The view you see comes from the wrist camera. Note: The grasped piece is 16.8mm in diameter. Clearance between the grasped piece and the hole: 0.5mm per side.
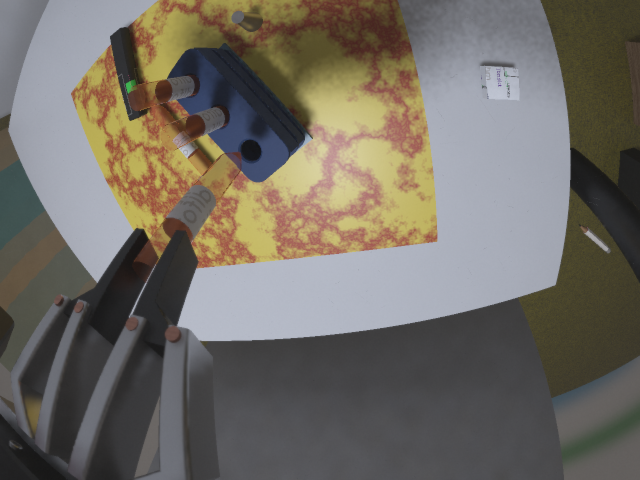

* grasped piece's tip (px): [238, 154]
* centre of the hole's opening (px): [249, 151]
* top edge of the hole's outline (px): [248, 140]
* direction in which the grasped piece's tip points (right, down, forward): [0.13, -0.68, 0.72]
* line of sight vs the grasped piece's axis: 35 degrees
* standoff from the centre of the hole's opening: 24.8 mm
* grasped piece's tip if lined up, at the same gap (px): [235, 161]
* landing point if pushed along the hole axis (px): [253, 144]
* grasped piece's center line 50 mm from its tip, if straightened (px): [196, 185]
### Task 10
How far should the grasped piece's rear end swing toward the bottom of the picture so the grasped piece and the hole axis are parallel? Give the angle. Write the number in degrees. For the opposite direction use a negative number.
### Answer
-7
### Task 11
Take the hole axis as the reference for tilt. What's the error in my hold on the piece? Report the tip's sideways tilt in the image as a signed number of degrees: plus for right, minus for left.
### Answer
-3°
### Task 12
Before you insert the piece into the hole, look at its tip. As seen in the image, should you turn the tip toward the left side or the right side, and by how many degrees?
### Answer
The right side, 3 degrees
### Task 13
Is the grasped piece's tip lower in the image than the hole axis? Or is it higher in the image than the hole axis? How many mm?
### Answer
higher, 5.4 mm
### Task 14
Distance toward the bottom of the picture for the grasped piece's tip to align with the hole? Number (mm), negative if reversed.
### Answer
+5.4
